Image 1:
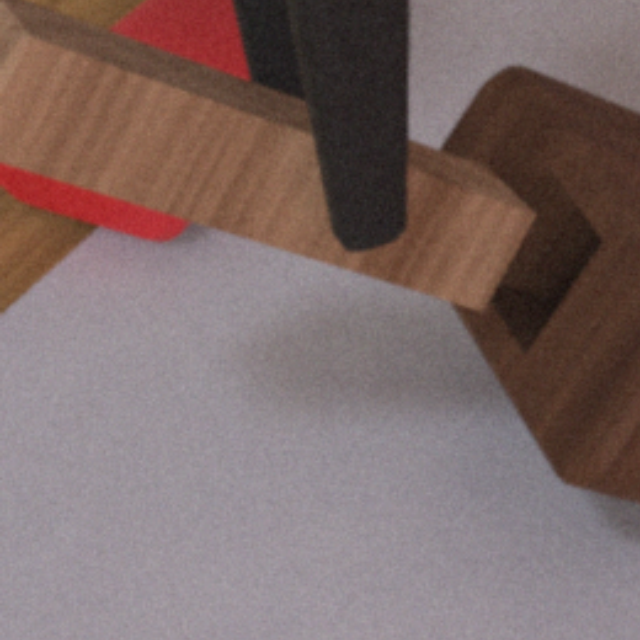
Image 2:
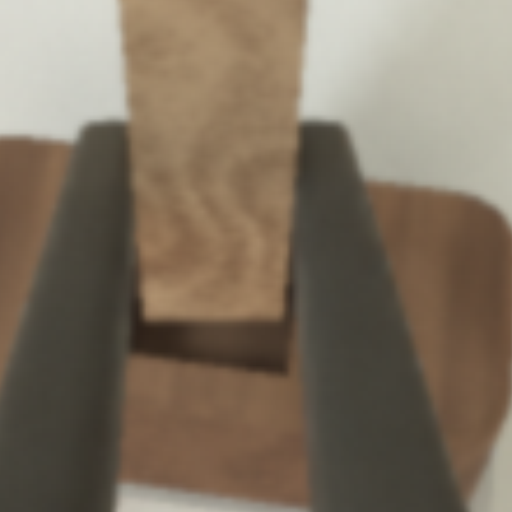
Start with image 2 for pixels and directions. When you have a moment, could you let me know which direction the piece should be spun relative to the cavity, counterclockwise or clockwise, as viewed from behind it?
Clockwise
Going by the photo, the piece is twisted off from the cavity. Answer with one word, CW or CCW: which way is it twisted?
CCW
